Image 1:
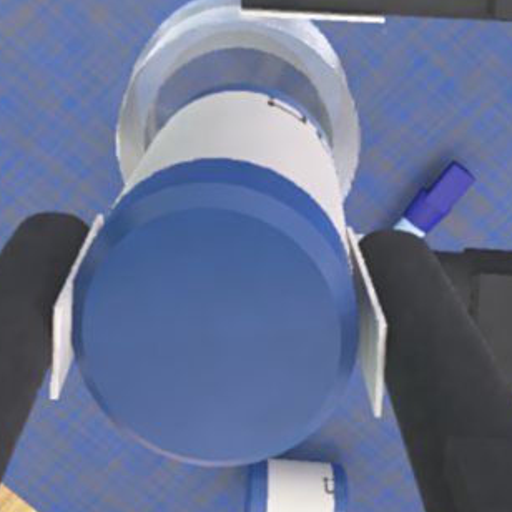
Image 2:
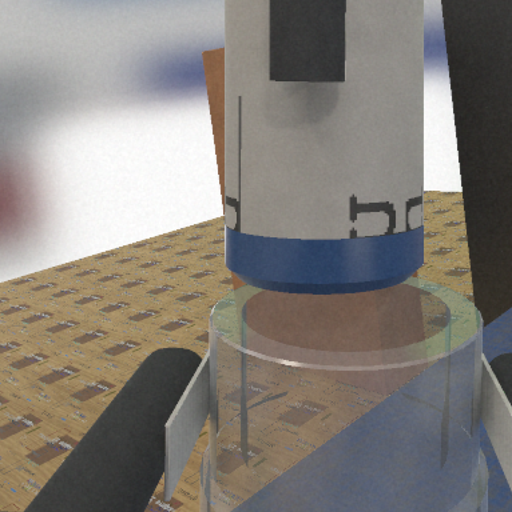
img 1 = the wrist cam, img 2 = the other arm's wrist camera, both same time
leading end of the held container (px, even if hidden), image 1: [242, 172]
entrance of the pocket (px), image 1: [238, 141]
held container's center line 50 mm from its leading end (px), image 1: [213, 316]
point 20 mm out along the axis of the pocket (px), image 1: [238, 176]
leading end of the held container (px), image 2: [324, 271]
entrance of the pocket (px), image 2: [346, 308]
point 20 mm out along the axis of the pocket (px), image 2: [348, 186]
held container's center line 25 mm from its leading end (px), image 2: [324, 116]
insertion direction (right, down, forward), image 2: [-0.01, 1.00, 0.06]
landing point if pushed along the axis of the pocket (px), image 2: [324, 310]
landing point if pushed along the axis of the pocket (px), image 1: [242, 161]
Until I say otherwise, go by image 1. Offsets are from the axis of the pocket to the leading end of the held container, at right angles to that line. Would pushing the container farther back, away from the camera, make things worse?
Yes
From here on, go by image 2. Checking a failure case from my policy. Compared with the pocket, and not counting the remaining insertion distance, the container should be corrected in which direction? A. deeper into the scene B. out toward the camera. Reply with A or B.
A
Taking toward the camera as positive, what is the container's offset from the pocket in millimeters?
0.9 mm
